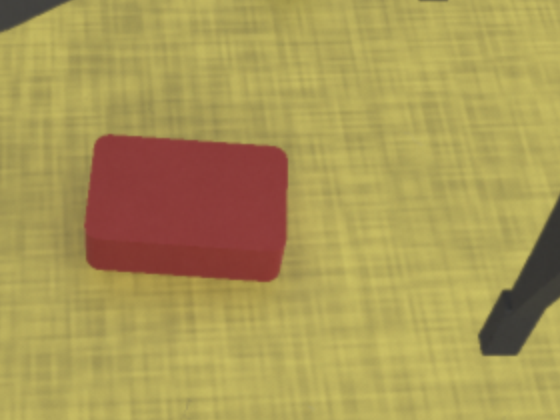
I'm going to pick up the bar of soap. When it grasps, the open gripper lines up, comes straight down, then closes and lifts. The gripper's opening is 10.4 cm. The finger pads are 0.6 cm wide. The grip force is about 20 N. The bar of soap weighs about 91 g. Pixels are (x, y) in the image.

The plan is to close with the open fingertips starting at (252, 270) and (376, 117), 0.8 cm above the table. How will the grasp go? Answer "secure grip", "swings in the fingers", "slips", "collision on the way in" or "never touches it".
collision on the way in
